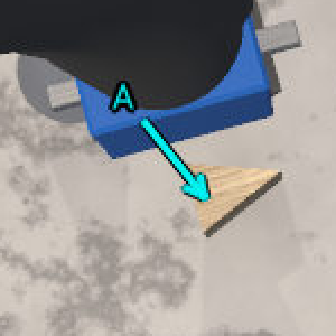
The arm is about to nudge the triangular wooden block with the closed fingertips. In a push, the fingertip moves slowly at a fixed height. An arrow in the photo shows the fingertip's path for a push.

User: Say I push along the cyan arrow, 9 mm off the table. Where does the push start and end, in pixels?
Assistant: From (144, 122) to (204, 196)

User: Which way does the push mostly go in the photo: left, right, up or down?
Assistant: down

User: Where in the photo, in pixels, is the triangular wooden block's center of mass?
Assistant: (224, 192)

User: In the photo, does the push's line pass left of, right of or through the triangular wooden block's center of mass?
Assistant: Left of it

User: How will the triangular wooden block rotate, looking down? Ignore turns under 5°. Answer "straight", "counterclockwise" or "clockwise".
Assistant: counterclockwise
